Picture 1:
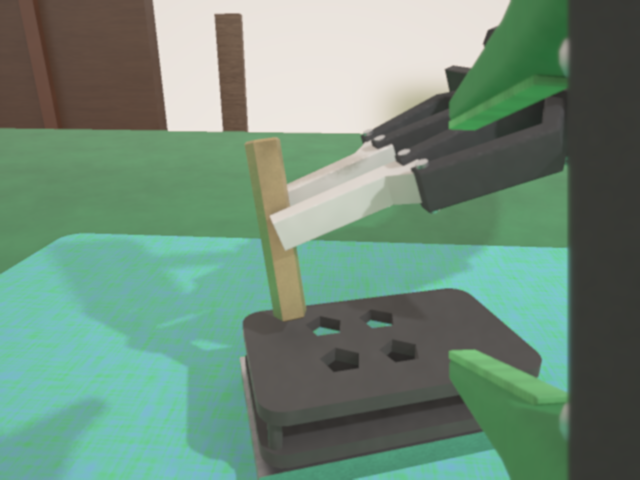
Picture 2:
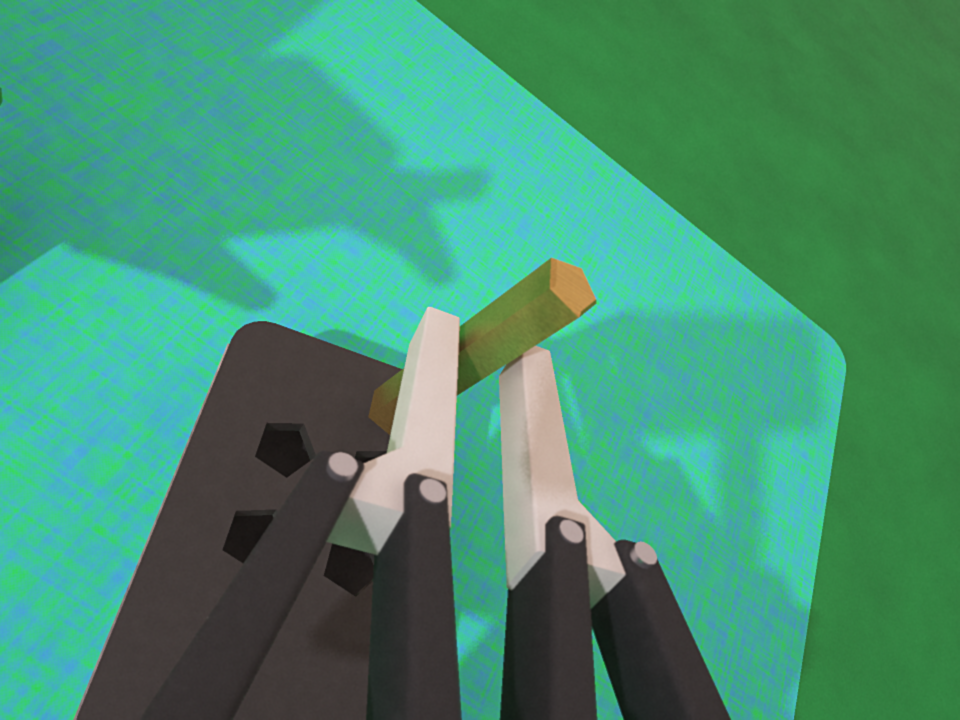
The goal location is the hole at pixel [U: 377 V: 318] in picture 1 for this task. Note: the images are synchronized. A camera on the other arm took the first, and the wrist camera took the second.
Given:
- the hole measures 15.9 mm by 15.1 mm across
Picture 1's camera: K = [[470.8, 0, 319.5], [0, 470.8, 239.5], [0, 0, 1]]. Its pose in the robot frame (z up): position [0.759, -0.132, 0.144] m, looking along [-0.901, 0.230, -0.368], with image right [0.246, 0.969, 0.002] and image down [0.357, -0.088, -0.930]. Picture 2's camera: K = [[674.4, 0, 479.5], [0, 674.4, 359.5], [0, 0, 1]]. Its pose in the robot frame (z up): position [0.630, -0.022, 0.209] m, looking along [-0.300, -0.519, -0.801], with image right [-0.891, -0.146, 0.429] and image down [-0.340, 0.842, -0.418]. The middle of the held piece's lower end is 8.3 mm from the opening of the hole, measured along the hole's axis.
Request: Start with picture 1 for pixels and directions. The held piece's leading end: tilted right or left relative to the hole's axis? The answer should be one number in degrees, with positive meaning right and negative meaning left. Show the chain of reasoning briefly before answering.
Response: Leading end at (291, 316)
50 mm back along its center line: (271, 196)
If it were straight, that would be at (288, 200)
The difference has a component of 19.6 px left
At about 2.59 px/mm, that's 19.6 / 2.59 = 7.6 mm
Its back end leans asin(7.6 / 50) = 9° that way, so its leading end points right
Answer: +9
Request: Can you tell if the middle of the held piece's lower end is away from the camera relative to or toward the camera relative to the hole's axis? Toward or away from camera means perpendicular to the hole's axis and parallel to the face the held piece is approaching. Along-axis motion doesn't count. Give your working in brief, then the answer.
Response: Picture 1: leading end at (291, 316), hole at (377, 318)
Picture 2: leading end at (388, 413), hole at (353, 562)
Let g be the gap along the axis, d the offset away from picture 1's camera, and s the offset to the right in picture 1
s ≈ -36.9 mm
In picture 1 it looks -1.7 mm out along the axis: 0.86 g + 0.51 d + 0.05 s = -1.7
In picture 2 it looks -29.4 mm across the axis (down is positive): 0.88 d + 0.47 s = -29.4
Solving: g = 8.3 mm, d = -13.7 mm
Answer: toward
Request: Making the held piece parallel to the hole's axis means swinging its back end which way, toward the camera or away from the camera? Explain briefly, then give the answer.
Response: If it were straight, the held piece would be seen about 59° from end-on
It's seen about 70° from end-on
Its back end leans 70 - 59 = 11° away from the camera, so its leading end points toward the camera
Answer: toward
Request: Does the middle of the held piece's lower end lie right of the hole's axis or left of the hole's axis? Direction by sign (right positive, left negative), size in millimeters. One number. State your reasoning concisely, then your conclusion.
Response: Leading end at (291, 316), hole at (377, 318)
Gap along the axis ≈ 8.3 mm
Pushed straight in, it lands at (291, 333)
Its miss has a component of 85.4 px left
Scale that way ≈ 2.31 px/mm
Offset = 85.4 / 2.31 = 37.0 mm
Answer: -37.0
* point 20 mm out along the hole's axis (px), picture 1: (379, 277)
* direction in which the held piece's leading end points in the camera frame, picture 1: [0.14, 0.97, 0.19]
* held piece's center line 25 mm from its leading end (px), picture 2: (440, 377)
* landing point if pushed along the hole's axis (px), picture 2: (378, 423)
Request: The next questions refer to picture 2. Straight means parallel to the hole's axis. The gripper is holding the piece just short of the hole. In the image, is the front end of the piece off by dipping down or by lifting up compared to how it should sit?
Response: down
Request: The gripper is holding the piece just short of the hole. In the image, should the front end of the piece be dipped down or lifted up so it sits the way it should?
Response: up
